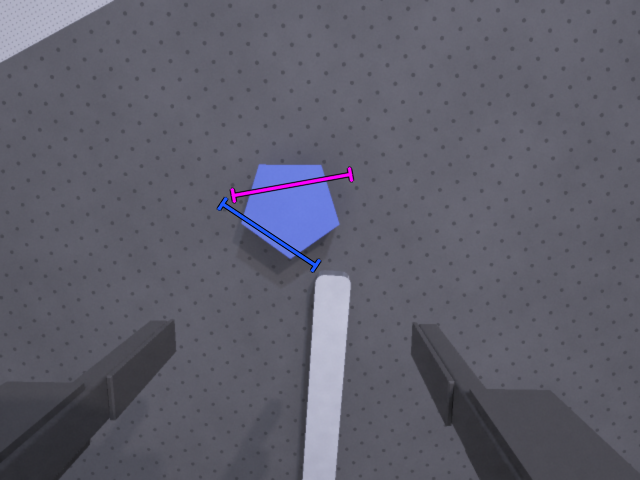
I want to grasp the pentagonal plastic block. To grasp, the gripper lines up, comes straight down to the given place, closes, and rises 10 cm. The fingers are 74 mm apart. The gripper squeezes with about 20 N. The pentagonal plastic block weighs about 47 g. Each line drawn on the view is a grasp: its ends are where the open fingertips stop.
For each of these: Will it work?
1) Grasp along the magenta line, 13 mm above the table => Yes.
